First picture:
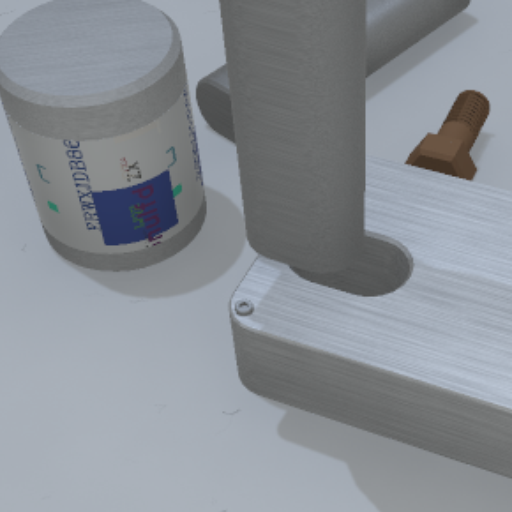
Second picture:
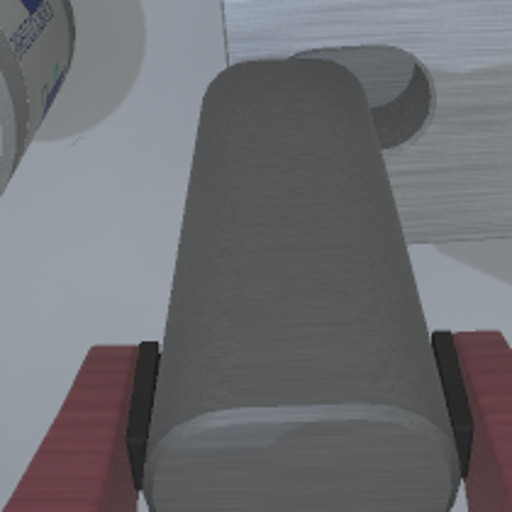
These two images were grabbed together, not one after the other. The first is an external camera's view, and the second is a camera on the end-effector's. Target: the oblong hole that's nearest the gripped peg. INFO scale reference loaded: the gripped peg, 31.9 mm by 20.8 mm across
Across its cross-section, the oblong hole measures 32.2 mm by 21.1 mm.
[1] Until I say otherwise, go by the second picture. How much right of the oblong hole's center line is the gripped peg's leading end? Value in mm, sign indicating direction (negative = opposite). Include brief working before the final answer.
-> Leading end at (284, 109), oblong hole at (349, 103)
Gap along the axis ≈ 1.3 mm
Pushed straight in, it lands at (284, 106)
Its miss has a component of 64.7 px left
Scale that way ≈ 5.19 px/mm
Offset = 64.7 / 5.19 = 12.5 mm
So: -12.5
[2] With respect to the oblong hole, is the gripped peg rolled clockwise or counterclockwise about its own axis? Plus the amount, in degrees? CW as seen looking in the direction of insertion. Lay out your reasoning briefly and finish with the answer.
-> Across its leading end, its midline runs from (208, 112) to (361, 106)
Matched to the oblong hole, that would run from (208, 114) to (360, 104)
So it's rolled about 2° clockwise
So: clockwise, 2°
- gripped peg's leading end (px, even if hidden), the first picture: (305, 241)
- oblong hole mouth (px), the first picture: (349, 258)
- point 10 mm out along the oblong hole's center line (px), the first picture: (349, 229)
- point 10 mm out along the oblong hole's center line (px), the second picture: (353, 122)
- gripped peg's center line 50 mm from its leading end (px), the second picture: (290, 227)
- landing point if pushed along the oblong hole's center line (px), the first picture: (305, 245)
